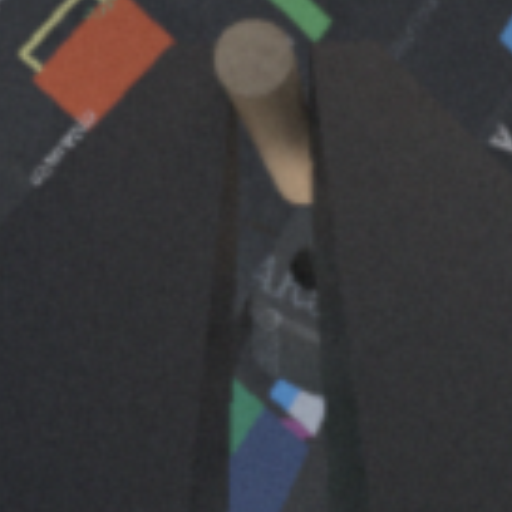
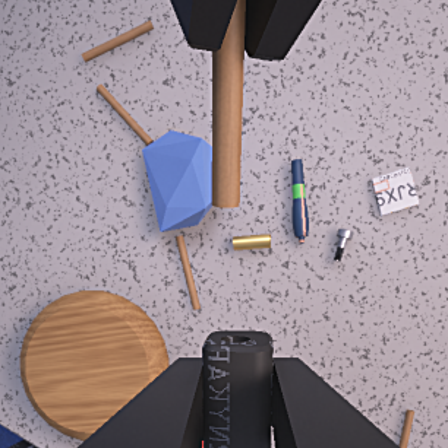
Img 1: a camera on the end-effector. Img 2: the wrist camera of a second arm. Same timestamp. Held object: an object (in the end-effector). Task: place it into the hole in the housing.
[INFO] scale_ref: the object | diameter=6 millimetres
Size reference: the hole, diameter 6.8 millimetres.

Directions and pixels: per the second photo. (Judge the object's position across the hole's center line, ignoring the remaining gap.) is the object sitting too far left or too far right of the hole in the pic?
too far left

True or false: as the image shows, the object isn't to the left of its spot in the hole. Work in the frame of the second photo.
False

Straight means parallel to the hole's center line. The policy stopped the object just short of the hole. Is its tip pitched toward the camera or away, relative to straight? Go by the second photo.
Its tip is pitched away from the camera.

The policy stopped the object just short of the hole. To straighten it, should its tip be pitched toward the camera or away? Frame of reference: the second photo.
Its tip should be pitched toward the camera.

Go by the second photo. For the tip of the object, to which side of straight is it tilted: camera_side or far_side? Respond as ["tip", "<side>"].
["tip", "far_side"]
